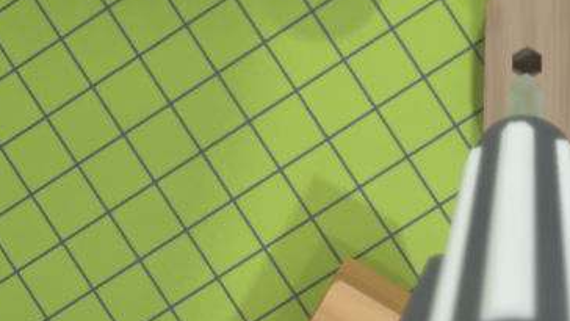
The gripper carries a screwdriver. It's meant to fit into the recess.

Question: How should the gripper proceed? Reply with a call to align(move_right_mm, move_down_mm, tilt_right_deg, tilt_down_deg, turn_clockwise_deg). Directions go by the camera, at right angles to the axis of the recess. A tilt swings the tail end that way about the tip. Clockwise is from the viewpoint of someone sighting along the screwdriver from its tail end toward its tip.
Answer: align(0.0, 0.0, 0, 0, 0)
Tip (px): (526, 89)
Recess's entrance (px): (526, 63)
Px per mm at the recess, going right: 4.8

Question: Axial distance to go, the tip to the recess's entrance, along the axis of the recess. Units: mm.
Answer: Hard to tell when looking along the axis: about 22 to 45 mm. A look from the side would settle it.
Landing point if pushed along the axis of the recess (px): (526, 63)
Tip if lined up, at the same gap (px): (526, 89)
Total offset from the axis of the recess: 0 mm
